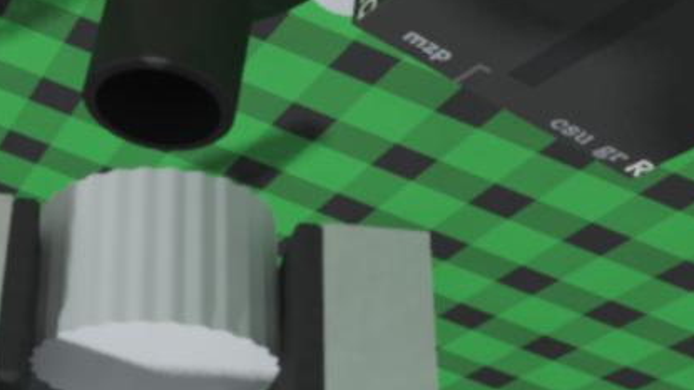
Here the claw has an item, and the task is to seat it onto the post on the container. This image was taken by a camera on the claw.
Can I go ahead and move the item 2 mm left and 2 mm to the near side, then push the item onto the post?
No. That move goes the wrong way. Tilt the item's tail end 9 degrees left and 3 degrees to the near side, pivoting on its leading end. Shift the item 2 mm left and 2 mm to the far side. Then guide it straight on.
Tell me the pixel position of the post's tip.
[157, 108]
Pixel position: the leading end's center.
[157, 224]
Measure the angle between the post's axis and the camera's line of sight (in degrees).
55
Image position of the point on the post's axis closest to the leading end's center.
[130, 234]
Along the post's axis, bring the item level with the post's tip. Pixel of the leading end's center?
[183, 97]
